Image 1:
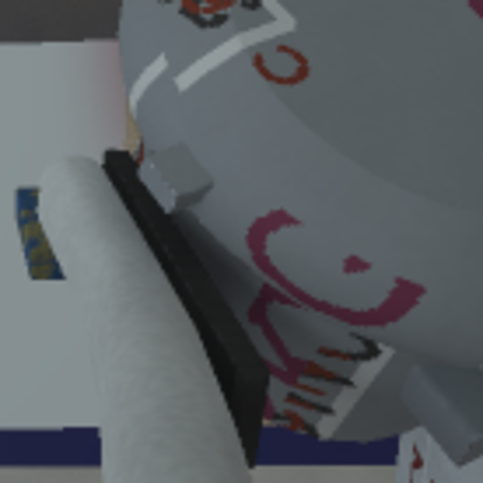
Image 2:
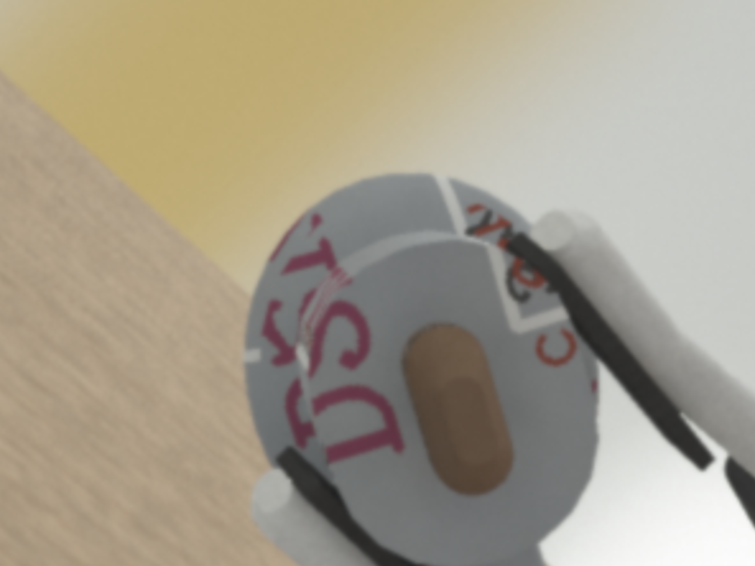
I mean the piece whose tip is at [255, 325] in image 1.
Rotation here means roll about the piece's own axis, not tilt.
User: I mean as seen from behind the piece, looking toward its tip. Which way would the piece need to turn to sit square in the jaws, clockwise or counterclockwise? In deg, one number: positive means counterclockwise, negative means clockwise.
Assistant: -26
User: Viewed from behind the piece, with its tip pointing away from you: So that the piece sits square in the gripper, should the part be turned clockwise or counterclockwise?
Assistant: Clockwise
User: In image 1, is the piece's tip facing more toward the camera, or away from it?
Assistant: Away
